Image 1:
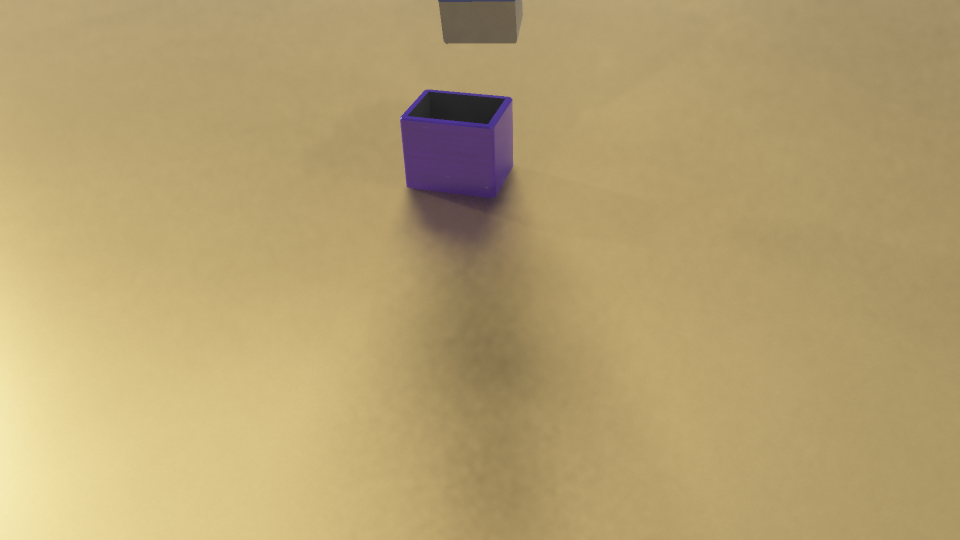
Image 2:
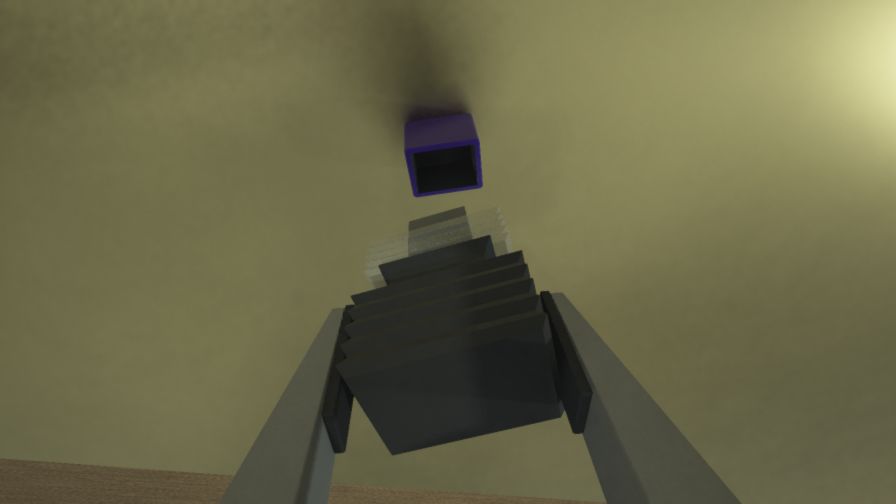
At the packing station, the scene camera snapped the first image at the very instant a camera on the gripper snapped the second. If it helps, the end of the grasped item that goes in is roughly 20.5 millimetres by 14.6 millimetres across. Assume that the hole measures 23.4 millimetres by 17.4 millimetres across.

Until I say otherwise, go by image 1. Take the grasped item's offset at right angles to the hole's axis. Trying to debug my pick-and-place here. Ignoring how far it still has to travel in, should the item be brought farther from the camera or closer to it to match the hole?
Closer

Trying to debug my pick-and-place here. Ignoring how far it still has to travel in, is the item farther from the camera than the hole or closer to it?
Farther

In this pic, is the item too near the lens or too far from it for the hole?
Too far

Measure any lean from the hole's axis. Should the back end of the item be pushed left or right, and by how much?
Right, 3.1°

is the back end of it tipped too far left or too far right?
left

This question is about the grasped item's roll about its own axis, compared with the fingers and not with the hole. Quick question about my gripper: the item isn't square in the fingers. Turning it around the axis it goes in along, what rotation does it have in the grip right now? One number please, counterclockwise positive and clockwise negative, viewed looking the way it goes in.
13.4°

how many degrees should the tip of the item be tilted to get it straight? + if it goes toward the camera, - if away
+8.8°

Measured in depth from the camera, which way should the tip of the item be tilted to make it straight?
Toward the camera

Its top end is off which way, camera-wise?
Toward the camera.

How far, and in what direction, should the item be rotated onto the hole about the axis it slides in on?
8.2 degrees clockwise

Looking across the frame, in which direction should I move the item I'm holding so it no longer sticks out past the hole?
To the left.

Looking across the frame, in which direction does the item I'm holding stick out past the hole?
To the right.
